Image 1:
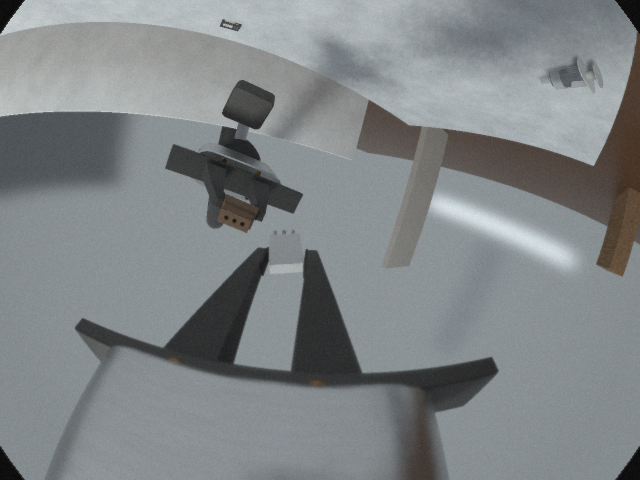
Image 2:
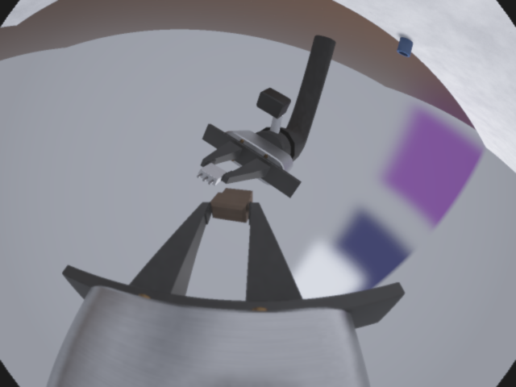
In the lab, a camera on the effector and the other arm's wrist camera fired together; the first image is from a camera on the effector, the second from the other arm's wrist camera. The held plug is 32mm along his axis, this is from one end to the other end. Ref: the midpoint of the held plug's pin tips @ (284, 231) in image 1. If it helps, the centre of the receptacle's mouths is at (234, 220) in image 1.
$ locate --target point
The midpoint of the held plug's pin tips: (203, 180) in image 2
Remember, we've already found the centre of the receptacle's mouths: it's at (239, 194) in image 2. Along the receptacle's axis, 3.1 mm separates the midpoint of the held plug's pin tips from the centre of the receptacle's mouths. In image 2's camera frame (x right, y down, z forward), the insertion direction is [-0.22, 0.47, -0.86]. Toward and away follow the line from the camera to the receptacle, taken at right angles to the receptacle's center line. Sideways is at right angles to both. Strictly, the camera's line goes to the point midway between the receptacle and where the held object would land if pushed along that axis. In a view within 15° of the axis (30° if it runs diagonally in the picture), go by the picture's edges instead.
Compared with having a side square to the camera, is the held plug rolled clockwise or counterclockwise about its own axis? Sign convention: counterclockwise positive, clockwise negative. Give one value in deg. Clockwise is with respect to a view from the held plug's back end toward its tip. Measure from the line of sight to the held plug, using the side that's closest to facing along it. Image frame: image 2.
-28
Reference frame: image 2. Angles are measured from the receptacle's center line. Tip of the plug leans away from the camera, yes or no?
No
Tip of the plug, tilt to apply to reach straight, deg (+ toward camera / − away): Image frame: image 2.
-9°
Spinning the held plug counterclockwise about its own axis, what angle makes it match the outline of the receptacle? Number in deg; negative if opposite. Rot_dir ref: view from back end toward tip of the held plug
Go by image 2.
-27
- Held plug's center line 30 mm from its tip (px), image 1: (287, 265)
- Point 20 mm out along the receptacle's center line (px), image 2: (247, 182)
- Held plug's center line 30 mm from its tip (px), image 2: (217, 170)
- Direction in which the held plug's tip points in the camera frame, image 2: [-0.14, 0.34, -0.93]
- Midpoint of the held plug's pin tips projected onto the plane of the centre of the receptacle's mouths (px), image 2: (201, 181)
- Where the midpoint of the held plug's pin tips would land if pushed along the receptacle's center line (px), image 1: (284, 229)
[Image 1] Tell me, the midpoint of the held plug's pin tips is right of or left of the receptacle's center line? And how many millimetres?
Right, 29.3 mm
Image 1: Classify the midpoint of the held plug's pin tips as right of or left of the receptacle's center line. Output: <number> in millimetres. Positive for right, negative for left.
29.3
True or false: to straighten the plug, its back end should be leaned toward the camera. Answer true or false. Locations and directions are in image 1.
true
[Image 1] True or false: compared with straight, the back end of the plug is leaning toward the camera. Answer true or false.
false
